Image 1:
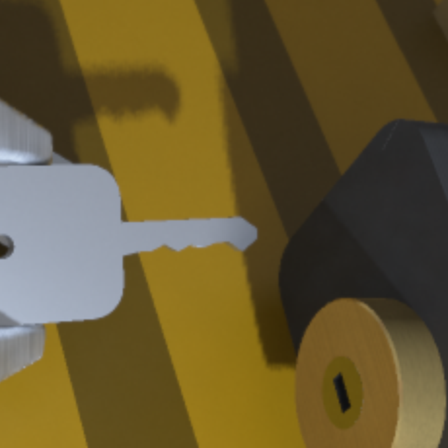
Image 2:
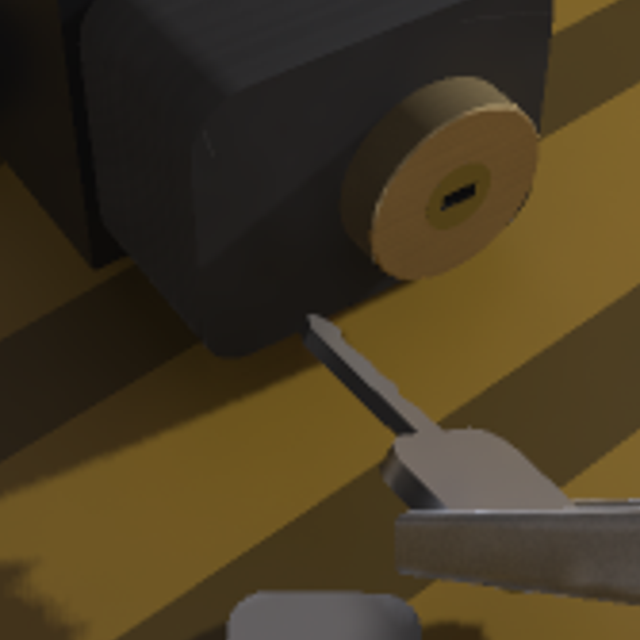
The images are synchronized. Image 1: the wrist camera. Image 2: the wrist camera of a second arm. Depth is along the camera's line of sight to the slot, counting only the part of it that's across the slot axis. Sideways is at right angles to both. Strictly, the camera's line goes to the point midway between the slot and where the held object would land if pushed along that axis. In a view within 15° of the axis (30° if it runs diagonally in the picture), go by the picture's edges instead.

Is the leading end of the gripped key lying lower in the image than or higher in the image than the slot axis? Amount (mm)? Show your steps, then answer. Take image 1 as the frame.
Tip at (253, 233), slot at (342, 392)
Gap along the axis ≈ 7.9 mm
Pushed straight in, it lands at (291, 235)
Its miss has a component of 156.1 px toward the top of the picture
Scale that way ≈ 5.76 px/mm
Offset = 156.1 / 5.76 = 27.1 mm
So: higher, 27.1 mm

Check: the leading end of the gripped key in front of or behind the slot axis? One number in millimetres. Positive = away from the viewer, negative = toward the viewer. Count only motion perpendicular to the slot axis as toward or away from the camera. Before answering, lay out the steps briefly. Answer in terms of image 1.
Image 1: tip at (253, 233), slot at (342, 392)
Image 2: tip at (307, 322), slot at (458, 196)
Let g be the gap along the axis, d the offset away from image 1's camera, and s the offset downward in image 1
s ≈ -27.1 mm
In image 1 it looks 14.4 mm out along the axis: 0.84 g + 0.54 d + 0.05 s = 14.4
In image 2 it looks 26.8 mm across the axis (down is positive): 0.91 d - 0.41 s = 26.8
Solving: g = 7.7 mm, d = 17.2 mm
So: 17.2

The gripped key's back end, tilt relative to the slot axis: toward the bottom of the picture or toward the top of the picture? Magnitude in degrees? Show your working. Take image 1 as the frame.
Tip at (253, 233)
30 mm back along its center line: (95, 241)
If it were straight, that would be at (94, 226)
The difference has a component of 15.6 px toward the bottom of the picture
At about 5.91 px/mm, that's 15.6 / 5.91 = 2.6 mm
Its back end leans asin(2.6 / 30) = 5° that way, so its tip points toward the top of the picture
So: down, 5°

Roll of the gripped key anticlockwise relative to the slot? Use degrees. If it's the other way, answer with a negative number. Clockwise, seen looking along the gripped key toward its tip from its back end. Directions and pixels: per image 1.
-34
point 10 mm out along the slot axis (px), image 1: (288, 393)
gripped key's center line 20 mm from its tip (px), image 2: (401, 414)
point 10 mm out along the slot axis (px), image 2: (500, 235)
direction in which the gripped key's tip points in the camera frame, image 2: [-0.62, -0.62, 0.48]
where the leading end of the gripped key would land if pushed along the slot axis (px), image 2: (276, 288)
